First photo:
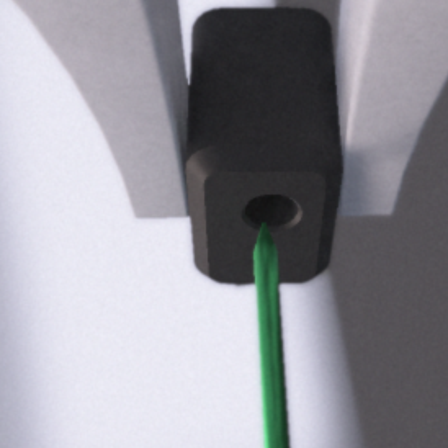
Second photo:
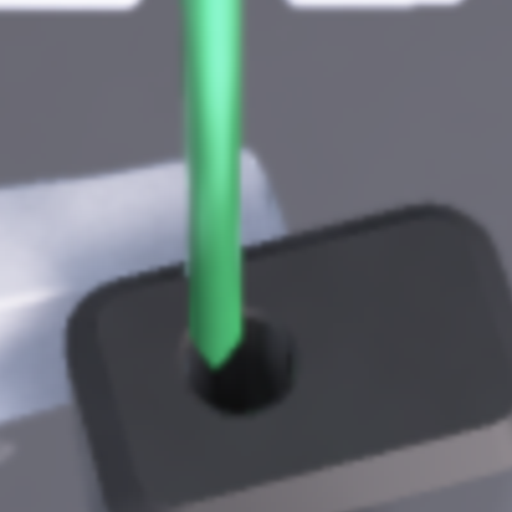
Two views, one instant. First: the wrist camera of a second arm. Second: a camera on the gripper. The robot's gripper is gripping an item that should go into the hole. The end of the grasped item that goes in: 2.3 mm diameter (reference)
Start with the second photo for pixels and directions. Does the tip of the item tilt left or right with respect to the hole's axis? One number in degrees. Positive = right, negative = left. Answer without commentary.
0
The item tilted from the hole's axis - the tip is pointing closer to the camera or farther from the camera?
closer
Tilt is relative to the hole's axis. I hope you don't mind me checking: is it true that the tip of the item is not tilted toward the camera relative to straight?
No
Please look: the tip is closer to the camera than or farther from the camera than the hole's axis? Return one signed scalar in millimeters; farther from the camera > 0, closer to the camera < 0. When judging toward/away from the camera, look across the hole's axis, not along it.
-1.1
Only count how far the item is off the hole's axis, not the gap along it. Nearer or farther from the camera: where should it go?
farther
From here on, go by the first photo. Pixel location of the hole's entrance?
(271, 213)
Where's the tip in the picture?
(264, 223)
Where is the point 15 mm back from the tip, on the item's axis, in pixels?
(272, 362)
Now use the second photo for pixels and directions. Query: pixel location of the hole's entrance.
(238, 361)
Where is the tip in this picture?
(214, 363)
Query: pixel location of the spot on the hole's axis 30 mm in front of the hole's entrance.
(237, 42)
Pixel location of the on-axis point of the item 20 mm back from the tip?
(212, 148)
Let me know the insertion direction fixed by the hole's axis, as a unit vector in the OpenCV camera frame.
[0.01, 0.44, 0.90]
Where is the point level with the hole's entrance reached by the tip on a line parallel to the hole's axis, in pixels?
(215, 383)
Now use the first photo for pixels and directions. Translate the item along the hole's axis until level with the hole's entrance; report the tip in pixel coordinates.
(263, 204)
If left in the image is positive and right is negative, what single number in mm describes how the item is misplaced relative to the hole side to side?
+0.8 mm
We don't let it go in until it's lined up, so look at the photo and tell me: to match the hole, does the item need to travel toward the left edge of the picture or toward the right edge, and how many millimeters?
Toward the right edge, 0.8 mm
